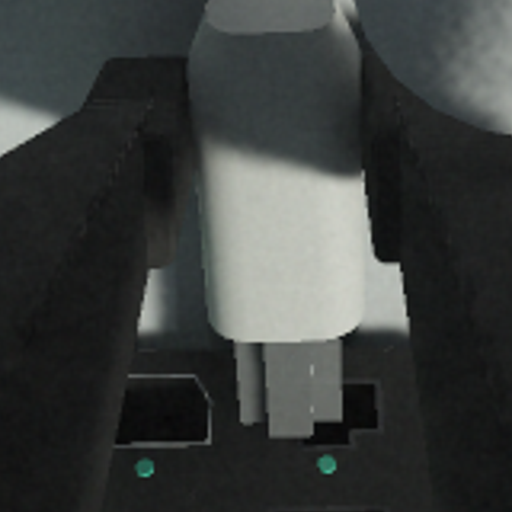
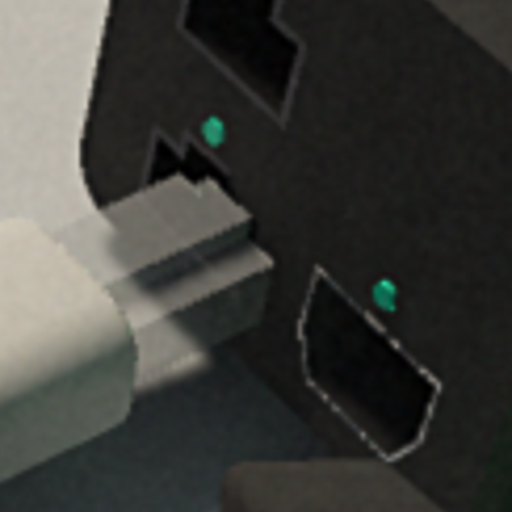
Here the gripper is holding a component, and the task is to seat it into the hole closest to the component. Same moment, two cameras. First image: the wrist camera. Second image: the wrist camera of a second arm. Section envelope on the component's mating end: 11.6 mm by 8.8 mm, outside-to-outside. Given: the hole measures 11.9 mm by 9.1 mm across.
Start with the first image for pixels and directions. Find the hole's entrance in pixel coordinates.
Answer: [325, 407]
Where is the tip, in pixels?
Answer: [291, 402]
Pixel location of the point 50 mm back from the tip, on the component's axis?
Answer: [272, 35]
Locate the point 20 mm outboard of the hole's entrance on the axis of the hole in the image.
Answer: [324, 279]
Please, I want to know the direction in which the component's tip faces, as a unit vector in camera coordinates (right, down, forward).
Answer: [0.03, 0.87, 0.49]
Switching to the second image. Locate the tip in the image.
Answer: [222, 246]
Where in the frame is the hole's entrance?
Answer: [196, 210]
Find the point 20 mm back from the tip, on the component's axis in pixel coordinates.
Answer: [17, 342]
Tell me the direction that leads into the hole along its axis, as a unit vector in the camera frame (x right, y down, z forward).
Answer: [0.87, -0.33, 0.37]
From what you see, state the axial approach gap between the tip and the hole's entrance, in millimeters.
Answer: 0.4 mm
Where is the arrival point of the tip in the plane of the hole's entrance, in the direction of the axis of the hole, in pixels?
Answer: [226, 245]
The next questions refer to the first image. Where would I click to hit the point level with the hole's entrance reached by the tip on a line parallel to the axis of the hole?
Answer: [291, 404]
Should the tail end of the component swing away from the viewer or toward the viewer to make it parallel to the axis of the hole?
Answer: Toward
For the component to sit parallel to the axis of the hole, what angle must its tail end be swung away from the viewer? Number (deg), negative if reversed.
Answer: -3
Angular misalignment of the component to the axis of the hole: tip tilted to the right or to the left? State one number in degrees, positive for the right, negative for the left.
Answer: +1
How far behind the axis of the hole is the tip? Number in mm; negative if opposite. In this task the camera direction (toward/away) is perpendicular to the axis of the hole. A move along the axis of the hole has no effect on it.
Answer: +0.5
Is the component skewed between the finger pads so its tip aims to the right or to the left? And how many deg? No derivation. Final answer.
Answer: Right, 1 degree
